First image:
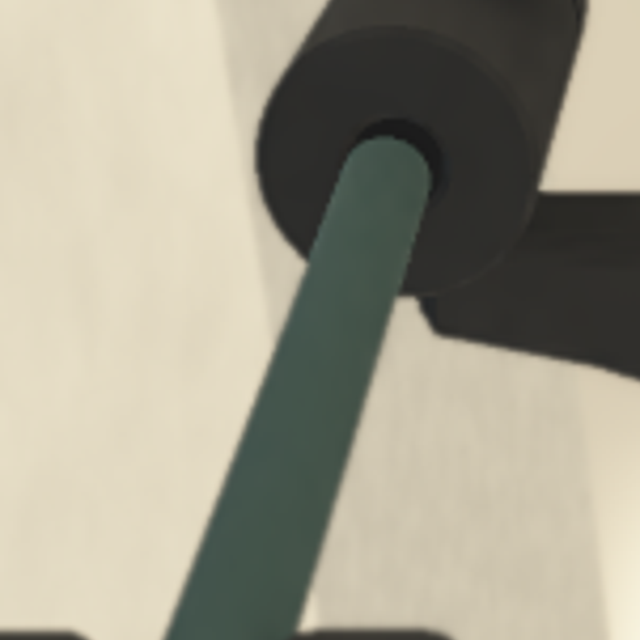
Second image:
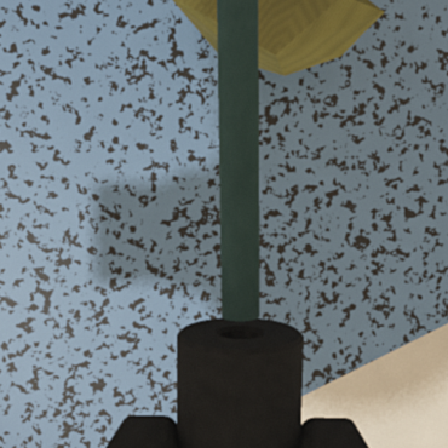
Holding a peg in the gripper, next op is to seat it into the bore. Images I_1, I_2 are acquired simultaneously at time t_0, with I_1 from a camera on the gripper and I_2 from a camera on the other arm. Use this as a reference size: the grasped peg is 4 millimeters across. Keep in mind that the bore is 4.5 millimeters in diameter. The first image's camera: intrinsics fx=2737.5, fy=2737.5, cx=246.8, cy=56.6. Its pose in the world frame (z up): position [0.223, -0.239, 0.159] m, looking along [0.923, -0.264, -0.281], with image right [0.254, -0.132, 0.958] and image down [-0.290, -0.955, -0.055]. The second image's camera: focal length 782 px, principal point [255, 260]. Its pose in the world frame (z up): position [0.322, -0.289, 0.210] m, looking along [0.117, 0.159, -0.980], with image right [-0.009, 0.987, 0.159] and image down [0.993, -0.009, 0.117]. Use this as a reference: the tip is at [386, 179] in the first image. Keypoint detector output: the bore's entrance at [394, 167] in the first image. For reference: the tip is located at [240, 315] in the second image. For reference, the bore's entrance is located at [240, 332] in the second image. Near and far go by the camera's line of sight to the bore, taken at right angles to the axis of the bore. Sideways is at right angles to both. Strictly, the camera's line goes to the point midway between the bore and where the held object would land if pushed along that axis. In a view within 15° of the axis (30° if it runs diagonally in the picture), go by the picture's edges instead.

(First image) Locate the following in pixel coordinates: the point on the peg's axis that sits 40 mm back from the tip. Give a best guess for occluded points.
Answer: [235, 623]
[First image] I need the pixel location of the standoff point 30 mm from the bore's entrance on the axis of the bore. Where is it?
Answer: [273, 438]
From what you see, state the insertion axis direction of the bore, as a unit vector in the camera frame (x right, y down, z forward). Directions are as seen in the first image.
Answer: [0.19, -0.29, 0.94]
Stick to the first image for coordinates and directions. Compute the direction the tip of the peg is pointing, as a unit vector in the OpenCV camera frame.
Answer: [0.17, -0.31, 0.94]
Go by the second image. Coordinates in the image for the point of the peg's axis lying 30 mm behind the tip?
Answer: [237, 17]
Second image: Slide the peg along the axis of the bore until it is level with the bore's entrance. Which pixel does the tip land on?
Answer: [240, 331]
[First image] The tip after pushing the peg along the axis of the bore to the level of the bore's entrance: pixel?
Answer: [391, 166]
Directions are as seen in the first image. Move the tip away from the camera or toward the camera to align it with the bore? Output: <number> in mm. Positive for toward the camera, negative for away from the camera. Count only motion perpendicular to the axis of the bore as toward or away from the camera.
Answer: 0.0
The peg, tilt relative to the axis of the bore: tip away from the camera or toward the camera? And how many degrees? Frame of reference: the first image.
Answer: Toward, 1°
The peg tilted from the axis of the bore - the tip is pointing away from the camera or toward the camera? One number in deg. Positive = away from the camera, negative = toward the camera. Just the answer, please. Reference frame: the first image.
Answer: -1
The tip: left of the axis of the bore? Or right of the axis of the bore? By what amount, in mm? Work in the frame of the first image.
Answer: Left, 0.1 mm
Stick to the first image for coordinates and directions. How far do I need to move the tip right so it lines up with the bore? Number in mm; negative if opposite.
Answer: 0.1
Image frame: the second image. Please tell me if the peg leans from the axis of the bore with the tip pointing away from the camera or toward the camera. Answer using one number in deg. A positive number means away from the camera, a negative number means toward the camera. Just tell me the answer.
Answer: 2
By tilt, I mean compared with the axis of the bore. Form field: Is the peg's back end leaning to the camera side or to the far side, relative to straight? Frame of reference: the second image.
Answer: The back end leans 2° to the camera side.
